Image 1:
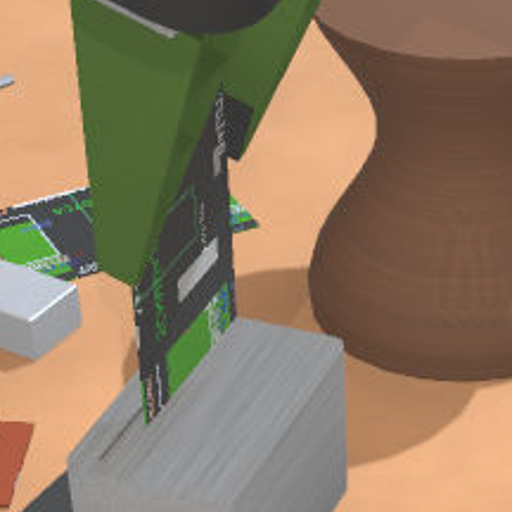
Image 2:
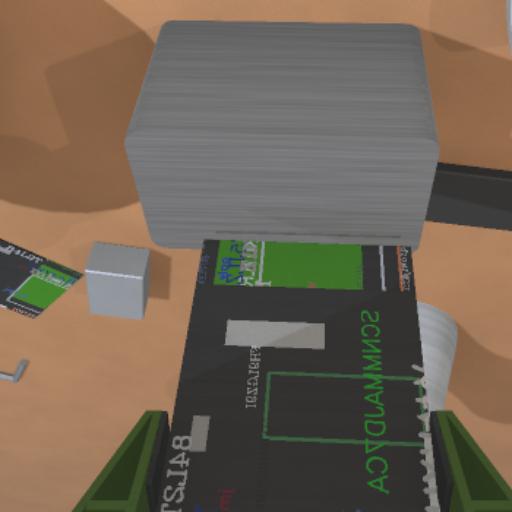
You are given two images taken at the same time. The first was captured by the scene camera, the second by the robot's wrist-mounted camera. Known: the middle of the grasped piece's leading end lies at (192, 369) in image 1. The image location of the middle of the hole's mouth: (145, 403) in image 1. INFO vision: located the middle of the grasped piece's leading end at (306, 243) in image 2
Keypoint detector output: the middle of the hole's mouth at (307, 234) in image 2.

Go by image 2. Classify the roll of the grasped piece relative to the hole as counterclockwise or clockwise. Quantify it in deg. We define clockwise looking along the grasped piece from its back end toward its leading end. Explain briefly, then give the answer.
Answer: Across its leading end, its midline runs from (209, 239) to (405, 246)
Matched to the hole, that would run from (209, 240) to (405, 246)
So it's rolled about 1° clockwise
Answer: 1° clockwise

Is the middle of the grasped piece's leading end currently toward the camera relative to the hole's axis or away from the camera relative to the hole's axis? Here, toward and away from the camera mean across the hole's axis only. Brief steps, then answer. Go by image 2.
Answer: Image 2: leading end at (306, 243), hole at (307, 234)
Image 1: leading end at (192, 369), hole at (145, 403)
Let g be the gap along the axis, d the offset away from image 2's camera, and s the offset to the right in image 2
s ≈ -0.1 mm
In image 2 it looks 2.3 mm out along the axis: 0.8 g + 0.61 d = 2.3
In image 1 it looks 13.1 mm across the axis (right is positive): -0.86 d - 0.5 s = 13.1
Solving: g = 14.4 mm, d = -15.2 mm
Answer: toward

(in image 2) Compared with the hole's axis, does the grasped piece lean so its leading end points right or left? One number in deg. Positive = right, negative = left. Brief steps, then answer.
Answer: Leading end at (306, 243)
50 mm back along its center line: (300, 438)
If it were straight, that would be at (300, 439)
The difference has a component of 0.2 px left
At about 4.84 px/mm, that's 0.2 / 4.84 = 0.0 mm
Its back end leans asin(0.0 / 50) = 0° that way
Answer: 0
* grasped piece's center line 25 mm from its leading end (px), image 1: (185, 287)
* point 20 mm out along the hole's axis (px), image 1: (139, 340)
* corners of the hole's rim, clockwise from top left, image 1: (184, 351), (188, 352), (104, 458), (100, 457)
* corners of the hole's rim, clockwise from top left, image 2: (218, 230), (396, 235), (396, 238), (219, 233)
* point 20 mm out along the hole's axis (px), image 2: (305, 293)
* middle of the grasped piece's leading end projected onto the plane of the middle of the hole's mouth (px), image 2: (308, 201)
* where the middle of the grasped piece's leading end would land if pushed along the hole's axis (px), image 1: (196, 414)

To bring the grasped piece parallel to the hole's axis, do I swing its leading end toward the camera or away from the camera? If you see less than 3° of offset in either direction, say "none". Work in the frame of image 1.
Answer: none

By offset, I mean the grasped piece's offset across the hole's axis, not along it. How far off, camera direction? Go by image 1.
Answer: 7.4 mm too close to the camera.

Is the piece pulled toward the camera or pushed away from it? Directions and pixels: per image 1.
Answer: pulled
